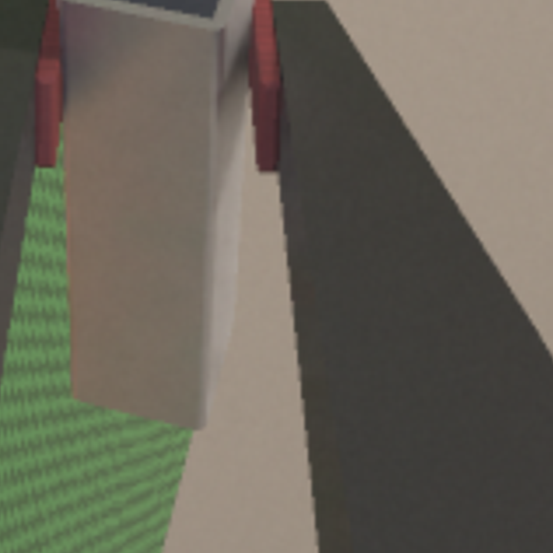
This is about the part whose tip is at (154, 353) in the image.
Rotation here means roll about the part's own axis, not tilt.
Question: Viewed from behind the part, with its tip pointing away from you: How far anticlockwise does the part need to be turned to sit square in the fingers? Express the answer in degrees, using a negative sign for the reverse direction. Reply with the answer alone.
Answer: 14
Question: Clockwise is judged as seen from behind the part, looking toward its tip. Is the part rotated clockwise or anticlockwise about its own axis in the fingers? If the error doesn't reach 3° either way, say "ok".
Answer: clockwise
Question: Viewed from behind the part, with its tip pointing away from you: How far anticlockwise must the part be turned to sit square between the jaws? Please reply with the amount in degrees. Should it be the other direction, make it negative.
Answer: 14
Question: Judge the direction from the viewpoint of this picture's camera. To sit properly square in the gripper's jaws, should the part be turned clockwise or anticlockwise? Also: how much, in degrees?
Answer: anticlockwise, 14°
